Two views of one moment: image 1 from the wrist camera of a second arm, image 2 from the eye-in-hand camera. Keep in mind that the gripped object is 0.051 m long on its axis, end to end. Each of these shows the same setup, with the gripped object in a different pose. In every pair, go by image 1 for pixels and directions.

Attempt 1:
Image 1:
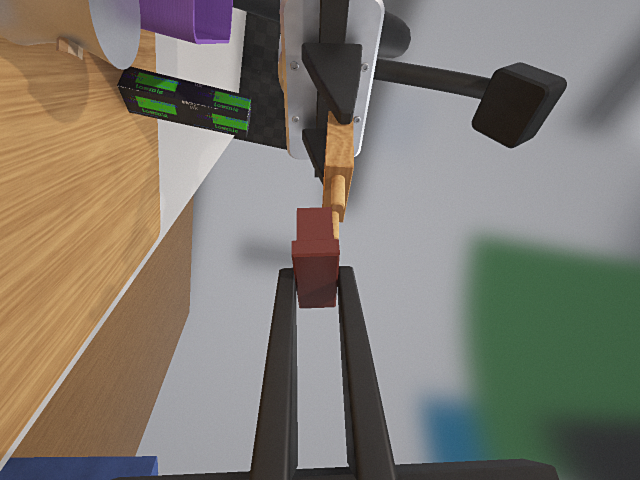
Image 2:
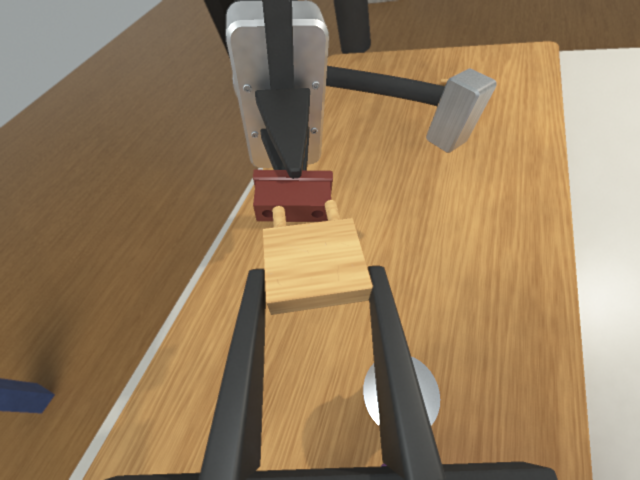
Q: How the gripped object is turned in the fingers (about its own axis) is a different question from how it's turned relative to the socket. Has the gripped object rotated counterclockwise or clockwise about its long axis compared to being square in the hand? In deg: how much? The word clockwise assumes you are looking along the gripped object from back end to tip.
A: Counterclockwise, 0.3 degrees
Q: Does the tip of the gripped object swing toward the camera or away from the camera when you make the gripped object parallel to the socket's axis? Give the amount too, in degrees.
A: Toward, 6.6 degrees
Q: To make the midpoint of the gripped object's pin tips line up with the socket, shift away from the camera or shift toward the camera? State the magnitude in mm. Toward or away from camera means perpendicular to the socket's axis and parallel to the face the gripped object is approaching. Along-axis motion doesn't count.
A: Away, 5.5 mm
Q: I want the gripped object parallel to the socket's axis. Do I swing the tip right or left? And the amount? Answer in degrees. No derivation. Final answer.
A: Right, 5.2 degrees
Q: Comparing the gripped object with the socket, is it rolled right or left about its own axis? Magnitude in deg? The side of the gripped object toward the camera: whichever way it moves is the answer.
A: Right, 2.9 degrees
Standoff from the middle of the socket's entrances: 2.0 mm

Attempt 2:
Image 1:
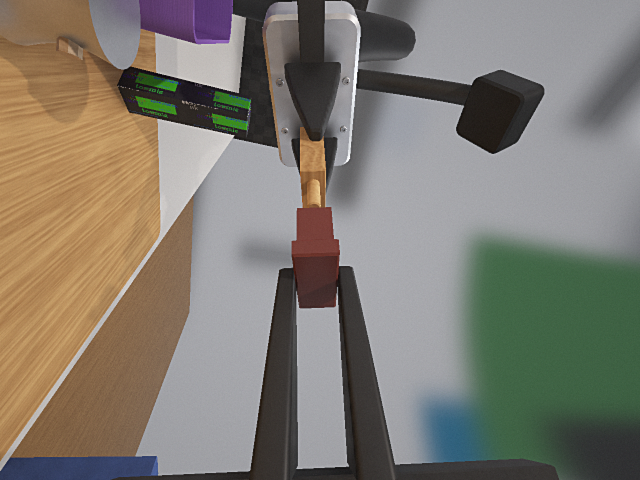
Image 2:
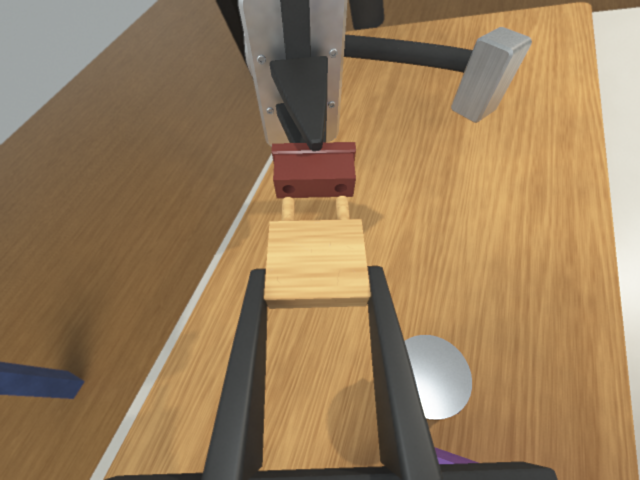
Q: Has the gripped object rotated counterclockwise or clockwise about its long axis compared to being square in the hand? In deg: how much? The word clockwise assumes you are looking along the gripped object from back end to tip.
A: 0.0 degrees
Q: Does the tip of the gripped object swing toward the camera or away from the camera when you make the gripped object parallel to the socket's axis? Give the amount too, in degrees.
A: 0.0 degrees
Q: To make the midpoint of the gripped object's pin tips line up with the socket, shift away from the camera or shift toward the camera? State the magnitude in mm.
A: 0.0 mm
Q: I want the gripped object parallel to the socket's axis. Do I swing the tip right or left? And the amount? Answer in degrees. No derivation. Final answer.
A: 0.0 degrees
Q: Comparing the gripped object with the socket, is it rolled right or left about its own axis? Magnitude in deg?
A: 0.0 degrees
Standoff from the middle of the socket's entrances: 6.6 mm
